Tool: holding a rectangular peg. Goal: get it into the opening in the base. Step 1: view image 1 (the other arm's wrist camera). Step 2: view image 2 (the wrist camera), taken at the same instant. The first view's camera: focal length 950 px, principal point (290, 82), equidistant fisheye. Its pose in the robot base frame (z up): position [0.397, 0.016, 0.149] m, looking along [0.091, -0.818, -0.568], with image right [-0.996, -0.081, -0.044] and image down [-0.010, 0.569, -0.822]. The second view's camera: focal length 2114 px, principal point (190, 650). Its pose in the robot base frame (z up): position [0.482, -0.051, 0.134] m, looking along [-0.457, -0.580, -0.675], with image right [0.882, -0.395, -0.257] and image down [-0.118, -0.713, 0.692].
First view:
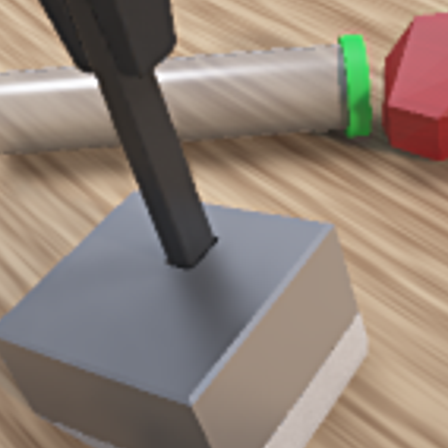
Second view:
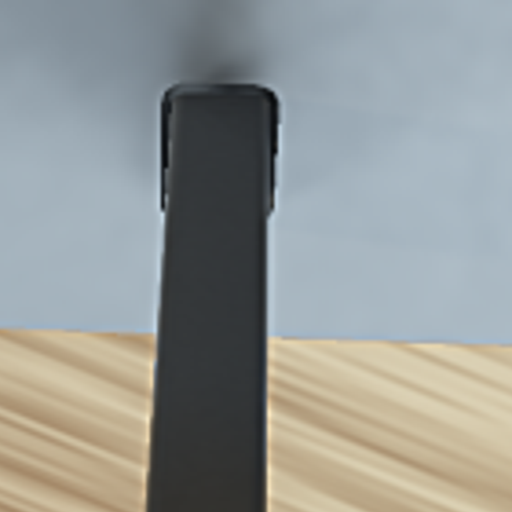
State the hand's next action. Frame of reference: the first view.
It's lined up and straight, so slide it straight in.
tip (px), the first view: (191, 249)
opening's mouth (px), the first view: (191, 250)
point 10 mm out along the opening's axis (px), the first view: (175, 207)
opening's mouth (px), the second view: (218, 155)
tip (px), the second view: (218, 157)
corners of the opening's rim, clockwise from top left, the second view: (161, 81), (281, 85), (272, 226), (159, 222)
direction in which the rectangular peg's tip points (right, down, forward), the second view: [0.03, -0.72, 0.70]
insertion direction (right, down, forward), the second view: [0.03, -0.72, 0.69]
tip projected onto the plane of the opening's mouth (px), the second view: (218, 156)
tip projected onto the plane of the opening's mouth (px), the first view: (192, 250)
